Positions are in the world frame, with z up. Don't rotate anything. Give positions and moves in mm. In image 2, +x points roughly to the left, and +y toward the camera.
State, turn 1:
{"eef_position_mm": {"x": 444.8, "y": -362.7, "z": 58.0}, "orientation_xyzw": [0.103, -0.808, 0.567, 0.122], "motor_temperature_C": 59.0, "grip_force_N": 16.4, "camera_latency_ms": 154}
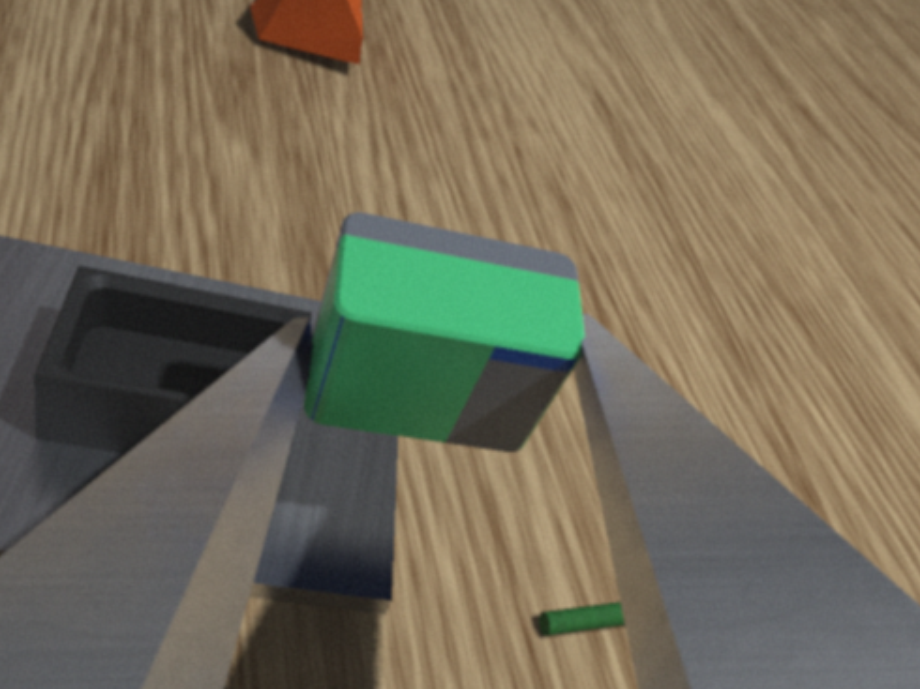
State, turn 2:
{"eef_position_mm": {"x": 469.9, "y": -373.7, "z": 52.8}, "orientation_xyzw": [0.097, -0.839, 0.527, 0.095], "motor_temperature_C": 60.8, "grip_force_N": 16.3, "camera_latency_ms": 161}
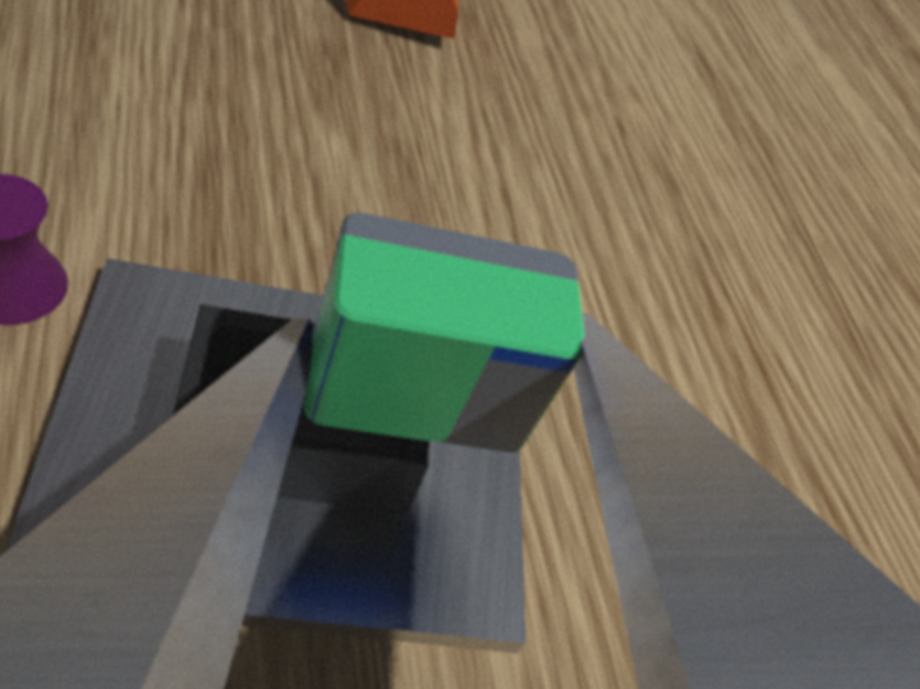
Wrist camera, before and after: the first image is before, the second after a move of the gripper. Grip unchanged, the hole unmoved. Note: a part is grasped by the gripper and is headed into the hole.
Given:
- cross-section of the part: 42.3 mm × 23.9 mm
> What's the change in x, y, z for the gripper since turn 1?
{"x": 25.1, "y": -11.0, "z": -5.2}

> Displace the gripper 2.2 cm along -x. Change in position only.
{"x": -22.0, "y": 0.0, "z": 0.0}

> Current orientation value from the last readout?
[0.097, -0.839, 0.527, 0.095]
